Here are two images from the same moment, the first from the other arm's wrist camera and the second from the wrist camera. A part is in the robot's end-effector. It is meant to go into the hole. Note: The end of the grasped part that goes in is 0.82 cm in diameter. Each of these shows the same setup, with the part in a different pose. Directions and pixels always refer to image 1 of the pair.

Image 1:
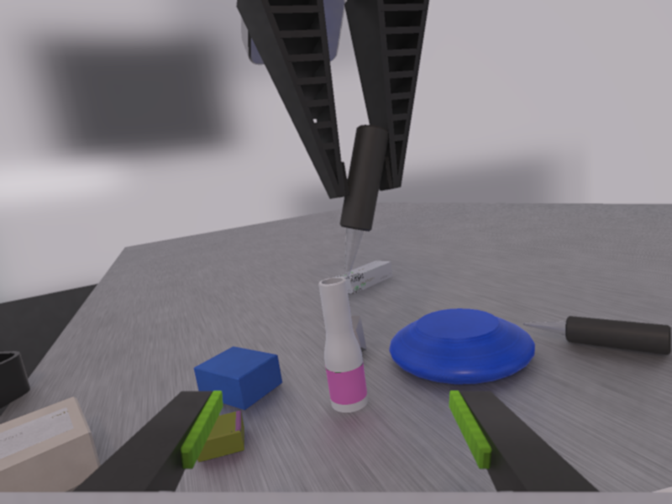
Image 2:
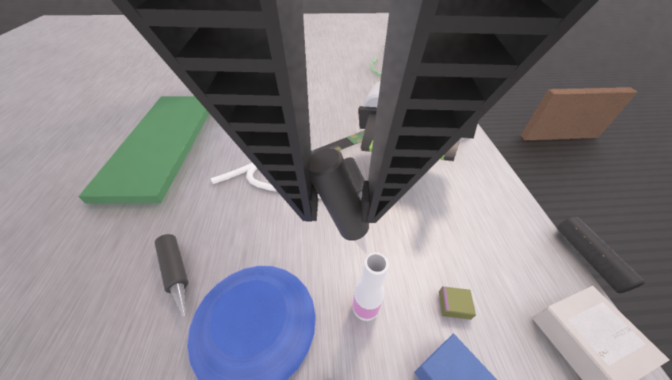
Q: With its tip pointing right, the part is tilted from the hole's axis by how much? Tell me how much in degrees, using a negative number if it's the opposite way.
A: -18
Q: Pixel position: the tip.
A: [346, 278]

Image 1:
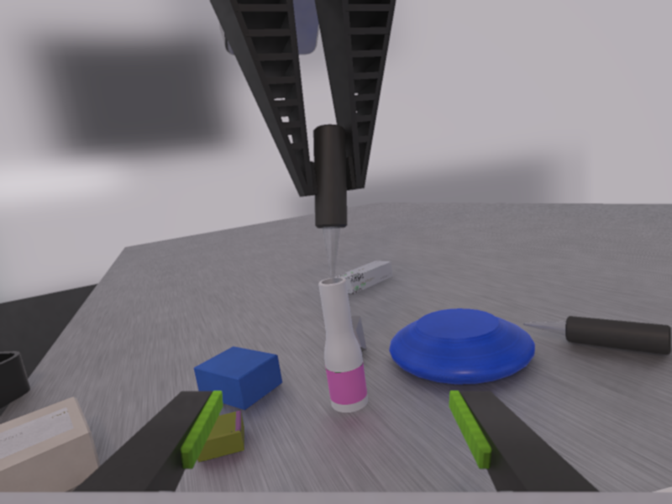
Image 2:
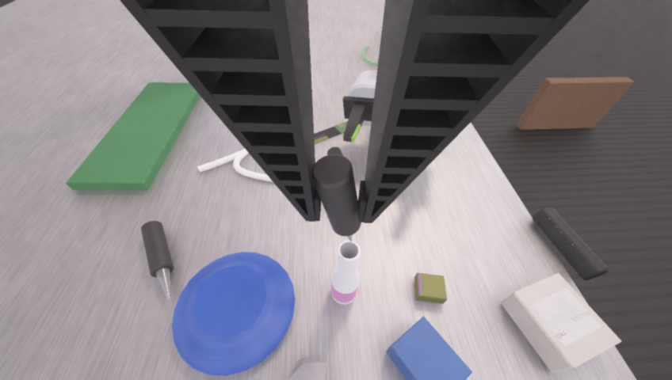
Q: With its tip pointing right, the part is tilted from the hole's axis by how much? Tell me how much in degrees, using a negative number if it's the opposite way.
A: -7
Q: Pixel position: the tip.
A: [332, 277]

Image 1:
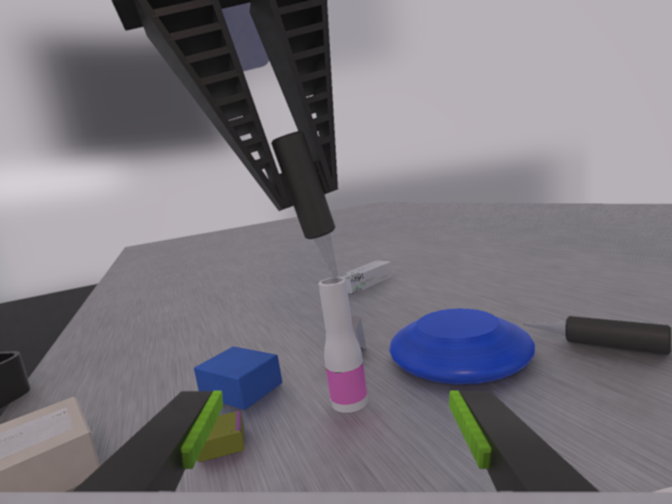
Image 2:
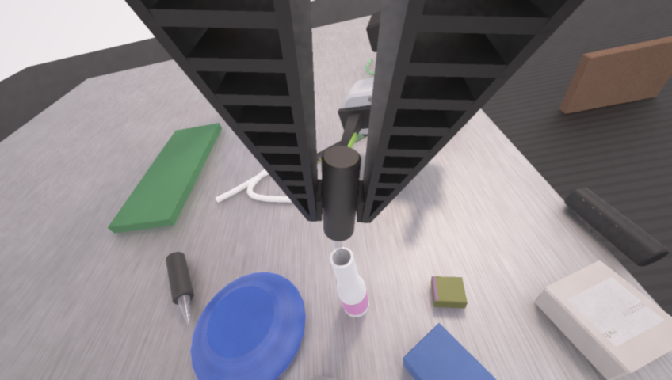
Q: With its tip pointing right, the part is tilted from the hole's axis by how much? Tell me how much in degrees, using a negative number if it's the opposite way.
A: 11
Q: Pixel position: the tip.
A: [336, 280]

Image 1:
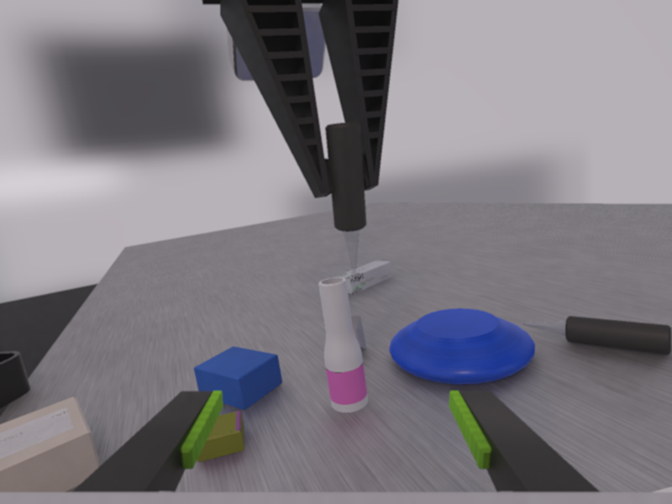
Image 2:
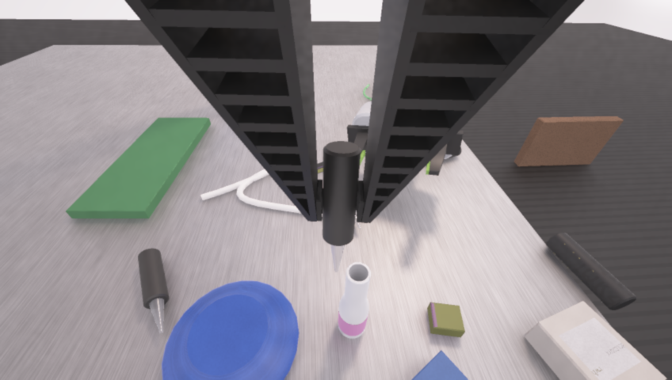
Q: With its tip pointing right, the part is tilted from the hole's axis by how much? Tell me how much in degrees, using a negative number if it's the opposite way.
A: -3
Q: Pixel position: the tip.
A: [354, 273]

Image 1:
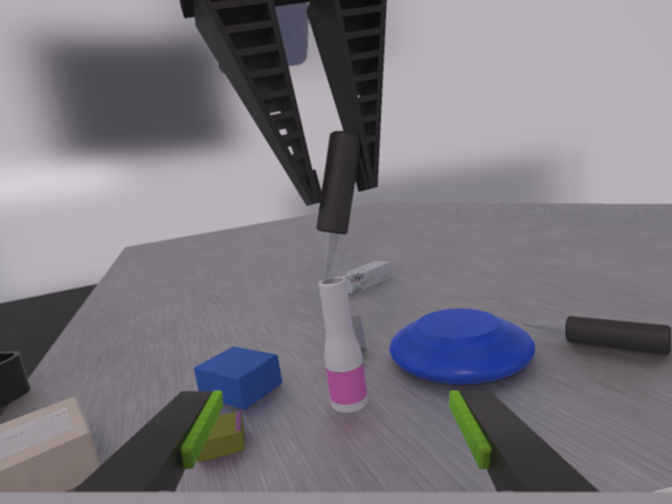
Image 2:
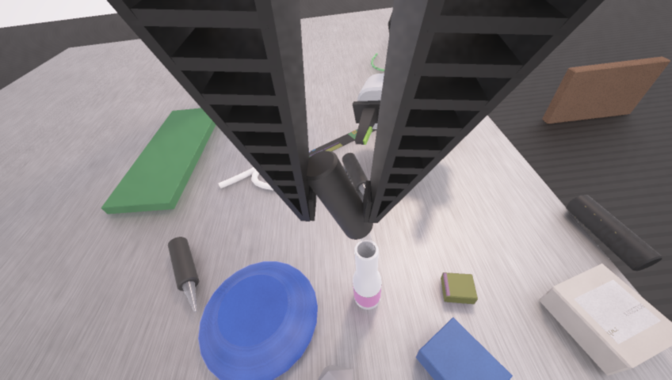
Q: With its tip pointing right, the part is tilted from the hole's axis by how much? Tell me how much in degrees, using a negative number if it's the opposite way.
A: -17
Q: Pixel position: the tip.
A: [324, 281]
